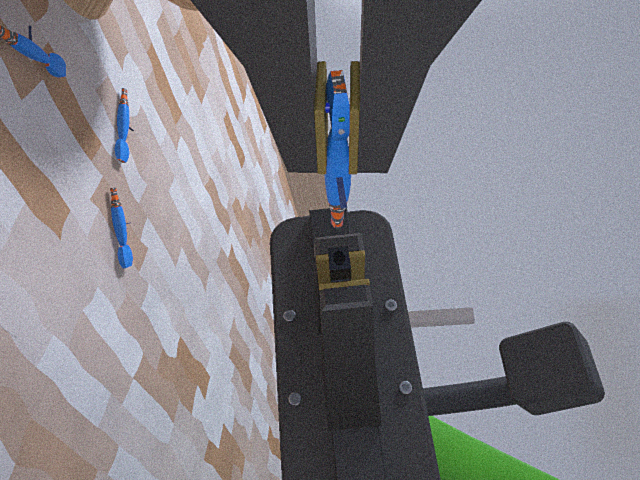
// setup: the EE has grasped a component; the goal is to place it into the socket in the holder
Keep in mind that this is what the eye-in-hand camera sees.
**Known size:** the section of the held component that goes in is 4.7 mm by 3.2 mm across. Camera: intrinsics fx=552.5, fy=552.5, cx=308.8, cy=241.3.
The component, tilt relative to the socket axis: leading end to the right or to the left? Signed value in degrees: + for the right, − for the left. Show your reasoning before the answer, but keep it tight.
Leading end at (337, 221)
30 mm back along its center line: (337, 144)
If it were straight, that would be at (333, 142)
The difference has a component of 4.4 px to the right
At about 4.53 px/mm, that's 4.4 / 4.53 = 1.0 mm
Its rear end leans asin(1.0 / 30) = 2° that way, so its leading end points to the left
Answer: -2
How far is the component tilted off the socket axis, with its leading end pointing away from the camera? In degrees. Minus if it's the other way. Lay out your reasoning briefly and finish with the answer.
If it were straight, the component would be seen about 36° from end-on
It's seen about 35° from end-on
Its rear end leans 36 - 35 = 1° nearer to the camera, so its leading end points further from the camera
Answer: 1
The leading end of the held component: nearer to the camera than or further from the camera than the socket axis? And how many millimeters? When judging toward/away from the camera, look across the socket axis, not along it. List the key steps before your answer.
Leading end at (337, 221), socket at (339, 257)
Gap along the axis ≈ 12.6 mm
Pushed straight in, it lands at (338, 247)
Its miss has a component of 10.8 px further from the camera
Scale that way ≈ 2.97 px/mm
Offset = 10.8 / 2.97 = 3.6 mm
Answer: 3.6 mm further
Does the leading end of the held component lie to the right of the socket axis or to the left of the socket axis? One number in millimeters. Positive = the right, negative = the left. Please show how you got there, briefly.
Leading end at (337, 221), socket at (339, 257)
Gap along the axis ≈ 12.6 mm
Pushed straight in, it lands at (338, 247)
Its miss has a component of 0.5 px to the left
Scale that way ≈ 3.53 px/mm
Offset = 0.5 / 3.53 = 0.1 mm
Answer: -0.1
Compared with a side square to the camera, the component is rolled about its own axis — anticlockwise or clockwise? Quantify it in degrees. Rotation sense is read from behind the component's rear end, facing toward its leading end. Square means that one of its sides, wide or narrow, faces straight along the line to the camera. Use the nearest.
7° anticlockwise
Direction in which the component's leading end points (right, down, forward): [0.04, 0.54, 0.84]
